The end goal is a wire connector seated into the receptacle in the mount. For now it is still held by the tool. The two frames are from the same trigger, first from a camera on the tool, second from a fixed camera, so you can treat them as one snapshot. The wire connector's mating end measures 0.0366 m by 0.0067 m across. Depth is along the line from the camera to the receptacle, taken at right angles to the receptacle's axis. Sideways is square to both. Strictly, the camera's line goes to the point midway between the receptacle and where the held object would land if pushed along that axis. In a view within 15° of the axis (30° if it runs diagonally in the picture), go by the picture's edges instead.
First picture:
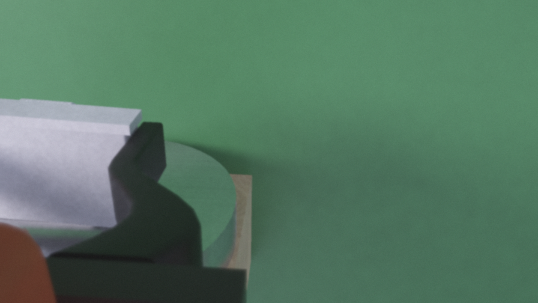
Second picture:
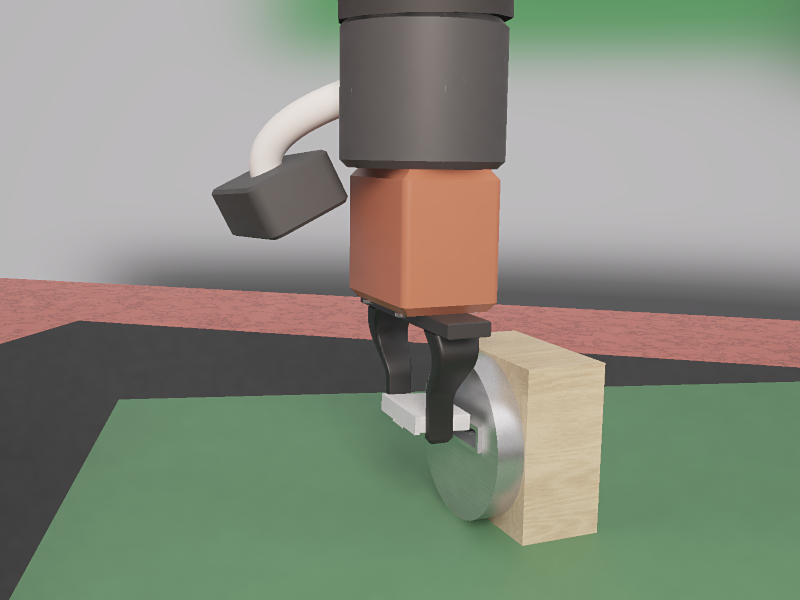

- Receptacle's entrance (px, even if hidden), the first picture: (74, 201)
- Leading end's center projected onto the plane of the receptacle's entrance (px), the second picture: (455, 410)
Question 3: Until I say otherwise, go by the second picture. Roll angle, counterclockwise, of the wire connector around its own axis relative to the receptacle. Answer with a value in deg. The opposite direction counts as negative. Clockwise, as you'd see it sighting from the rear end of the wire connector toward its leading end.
0.0
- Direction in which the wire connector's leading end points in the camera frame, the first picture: [-0.06, 0.88, 0.48]
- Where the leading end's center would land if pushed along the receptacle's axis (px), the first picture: (59, 220)
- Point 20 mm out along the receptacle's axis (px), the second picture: (411, 432)
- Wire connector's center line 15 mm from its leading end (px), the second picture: (418, 412)
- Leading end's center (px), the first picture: (57, 213)
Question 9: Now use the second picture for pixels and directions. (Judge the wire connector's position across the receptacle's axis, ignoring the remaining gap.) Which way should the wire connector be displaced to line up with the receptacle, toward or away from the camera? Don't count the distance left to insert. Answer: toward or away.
away
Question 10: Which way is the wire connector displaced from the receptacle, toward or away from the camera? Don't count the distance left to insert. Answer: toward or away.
toward
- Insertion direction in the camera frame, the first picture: [-0.03, 0.90, 0.44]
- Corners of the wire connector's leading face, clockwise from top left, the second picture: (434, 392), (470, 414), (469, 430), (433, 406)
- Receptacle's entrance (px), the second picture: (455, 427)
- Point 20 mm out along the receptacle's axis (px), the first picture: (58, 121)
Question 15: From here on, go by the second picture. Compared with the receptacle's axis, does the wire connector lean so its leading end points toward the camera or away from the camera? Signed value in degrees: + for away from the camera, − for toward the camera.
-1.1
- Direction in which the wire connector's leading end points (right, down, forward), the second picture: [0.93, -0.01, 0.37]
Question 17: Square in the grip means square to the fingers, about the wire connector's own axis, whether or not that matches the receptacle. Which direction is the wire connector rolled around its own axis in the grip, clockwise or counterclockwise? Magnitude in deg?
0.0°
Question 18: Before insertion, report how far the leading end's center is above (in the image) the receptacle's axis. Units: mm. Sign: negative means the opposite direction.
7.0
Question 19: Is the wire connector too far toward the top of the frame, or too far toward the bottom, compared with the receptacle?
Too far toward the top
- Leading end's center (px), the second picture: (451, 410)
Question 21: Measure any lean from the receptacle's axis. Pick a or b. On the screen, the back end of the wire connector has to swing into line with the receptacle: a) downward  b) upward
a
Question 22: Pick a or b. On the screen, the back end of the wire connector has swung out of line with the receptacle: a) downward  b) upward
b
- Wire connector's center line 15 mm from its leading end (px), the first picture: (44, 152)
